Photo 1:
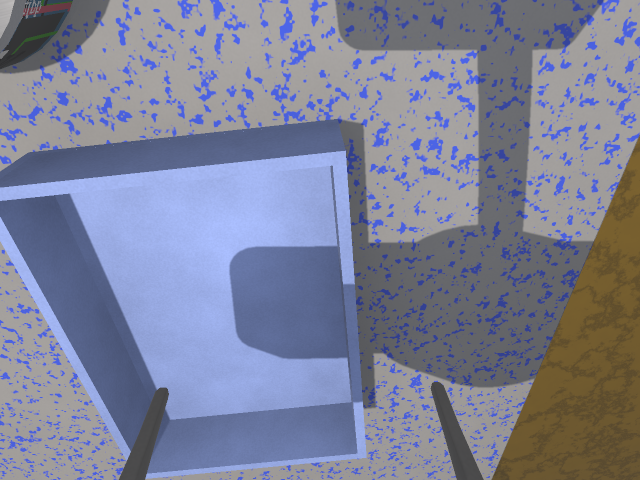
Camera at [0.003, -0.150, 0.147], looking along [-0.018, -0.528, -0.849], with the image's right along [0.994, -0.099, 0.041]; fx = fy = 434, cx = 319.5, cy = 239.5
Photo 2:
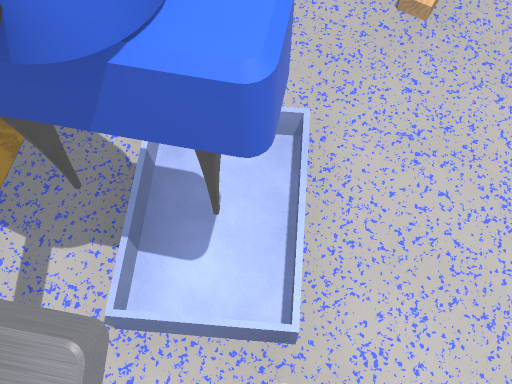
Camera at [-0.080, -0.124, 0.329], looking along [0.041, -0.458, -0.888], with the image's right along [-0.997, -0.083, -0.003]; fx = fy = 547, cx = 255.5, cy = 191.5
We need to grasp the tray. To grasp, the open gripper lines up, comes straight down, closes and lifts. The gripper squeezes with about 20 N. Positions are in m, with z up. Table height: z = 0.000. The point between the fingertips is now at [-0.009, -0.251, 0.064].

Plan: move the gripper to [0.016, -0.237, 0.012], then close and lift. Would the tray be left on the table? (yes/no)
no

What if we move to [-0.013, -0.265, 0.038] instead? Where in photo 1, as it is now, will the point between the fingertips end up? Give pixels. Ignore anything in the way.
[293, 357]

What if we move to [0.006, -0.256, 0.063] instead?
[356, 392]
